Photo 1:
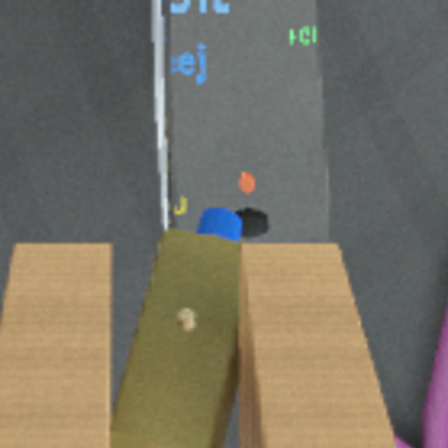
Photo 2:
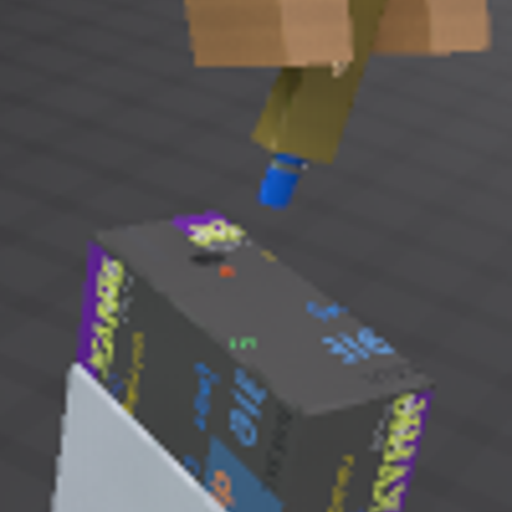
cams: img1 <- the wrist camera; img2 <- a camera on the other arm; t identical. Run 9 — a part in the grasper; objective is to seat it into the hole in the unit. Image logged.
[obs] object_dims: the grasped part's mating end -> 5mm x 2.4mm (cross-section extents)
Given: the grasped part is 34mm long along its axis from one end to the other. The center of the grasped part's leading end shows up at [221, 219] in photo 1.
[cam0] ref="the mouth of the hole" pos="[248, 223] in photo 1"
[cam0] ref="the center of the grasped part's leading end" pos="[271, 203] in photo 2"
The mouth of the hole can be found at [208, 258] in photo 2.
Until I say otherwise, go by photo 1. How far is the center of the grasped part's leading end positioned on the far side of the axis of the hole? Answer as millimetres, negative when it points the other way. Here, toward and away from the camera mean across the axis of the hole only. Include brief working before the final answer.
Photo 1: tip at [221, 219], hole at [248, 223]
Photo 2: tip at [271, 203], hole at [208, 258]
Let g be the gap along the axis, d the offset away from photo 1's camera, and s the offset to the right in photo 1
s ≈ -3.3 mm
In photo 1 it looks -0.9 mm out along the axis: 0.48 g + 0.88 d + 0.02 s = -0.9
In photo 2 it looks 8.5 mm out along the axis: 0.9 g + 0.3 d - 0.33 s = 8.5
Solving: g = 10.5 mm, d = -6.6 mm
=> -6.6

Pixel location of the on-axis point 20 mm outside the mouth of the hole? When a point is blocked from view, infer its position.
[273, 347]

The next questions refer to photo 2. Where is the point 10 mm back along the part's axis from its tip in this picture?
[299, 133]

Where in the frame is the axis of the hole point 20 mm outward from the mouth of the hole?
[227, 121]

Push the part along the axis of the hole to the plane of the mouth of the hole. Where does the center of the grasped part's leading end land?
[260, 274]

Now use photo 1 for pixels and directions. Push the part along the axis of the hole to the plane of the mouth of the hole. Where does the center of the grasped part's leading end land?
[213, 166]

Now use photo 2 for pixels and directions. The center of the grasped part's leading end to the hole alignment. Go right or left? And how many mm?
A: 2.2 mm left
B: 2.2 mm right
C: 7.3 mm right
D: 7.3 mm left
D

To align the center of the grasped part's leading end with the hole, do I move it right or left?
left
